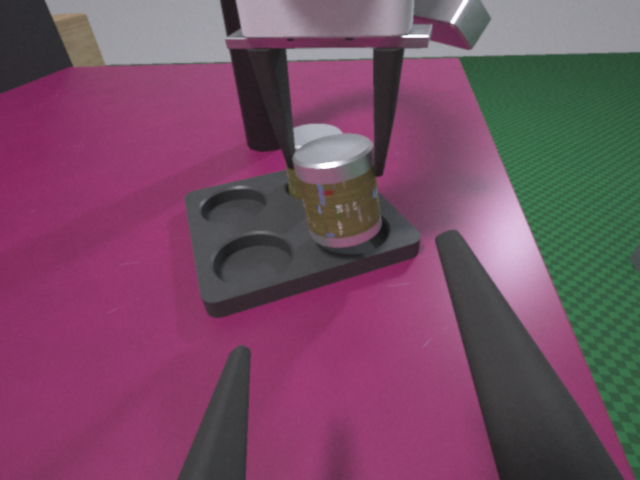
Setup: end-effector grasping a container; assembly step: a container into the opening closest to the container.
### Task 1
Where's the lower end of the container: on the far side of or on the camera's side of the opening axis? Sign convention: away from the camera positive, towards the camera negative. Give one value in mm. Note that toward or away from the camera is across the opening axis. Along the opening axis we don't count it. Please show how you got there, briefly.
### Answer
Leading end at (345, 228), opening at (350, 228)
Gap along the axis ≈ 13.6 mm
Pushed straight in, it lands at (346, 241)
Its miss has a component of 12.6 px towards the camera
Scale that way ≈ 0.72 px/mm
Offset = 12.6 / 0.72 = 17.5 mm
=> -17.5
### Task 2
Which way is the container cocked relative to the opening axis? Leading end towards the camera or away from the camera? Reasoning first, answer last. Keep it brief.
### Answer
If it were straight, the container would be seen about 54° from end-on
It's seen about 58° from end-on
Its rear end leans 58 - 54 = 4° away from the camera, so its leading end points towards the camera
=> towards
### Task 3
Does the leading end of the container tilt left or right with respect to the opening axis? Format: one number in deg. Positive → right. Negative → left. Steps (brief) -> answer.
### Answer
Leading end at (345, 228)
50 mm back along its center line: (335, 171)
If it were straight, that would be at (344, 172)
The difference has a component of 8.5 px left
At about 1.38 px/mm, that's 8.5 / 1.38 = 6.2 mm
Its rear end leans asin(6.2 / 50) = 7° that way, so its leading end points right
=> +7
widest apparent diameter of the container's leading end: 67 px
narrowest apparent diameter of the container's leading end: 36 px
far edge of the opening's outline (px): (350, 208)
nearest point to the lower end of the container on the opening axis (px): (350, 215)
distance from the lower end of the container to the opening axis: 18.0 mm
